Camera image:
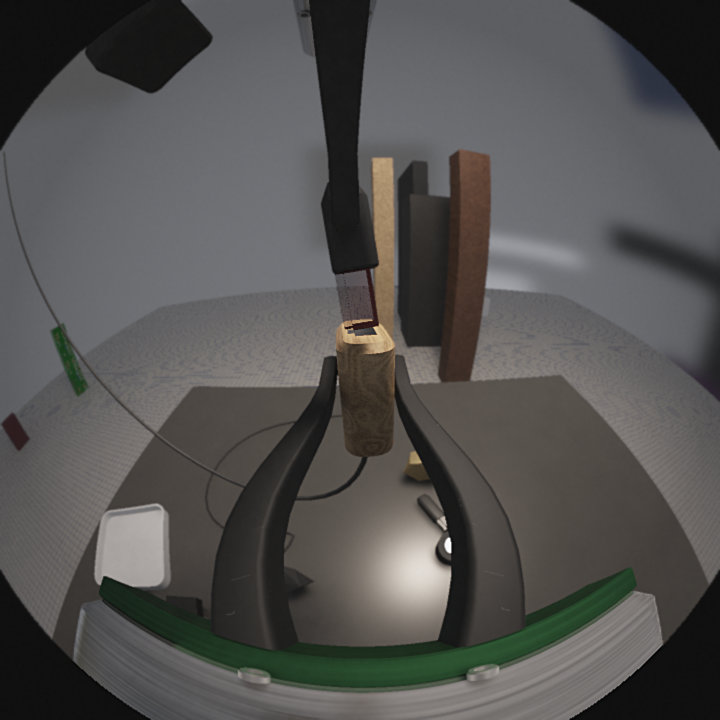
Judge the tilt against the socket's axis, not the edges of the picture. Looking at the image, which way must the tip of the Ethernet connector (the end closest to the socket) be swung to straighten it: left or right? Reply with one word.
left

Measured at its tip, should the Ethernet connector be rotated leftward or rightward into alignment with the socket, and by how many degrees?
Leftward, 7°

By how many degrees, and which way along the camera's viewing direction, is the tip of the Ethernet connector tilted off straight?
5° toward the camera

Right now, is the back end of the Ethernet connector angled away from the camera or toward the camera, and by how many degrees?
Away from the camera, 5 degrees

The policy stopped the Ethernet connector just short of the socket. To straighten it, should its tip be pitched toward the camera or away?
Its tip should be pitched away from the camera.

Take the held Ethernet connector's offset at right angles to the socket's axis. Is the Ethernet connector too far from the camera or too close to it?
Too close to the camera, by 17.0 mm.

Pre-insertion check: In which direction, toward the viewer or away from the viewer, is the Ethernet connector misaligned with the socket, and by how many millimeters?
Toward the viewer, 17.0 mm

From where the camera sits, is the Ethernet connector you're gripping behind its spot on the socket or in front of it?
In front
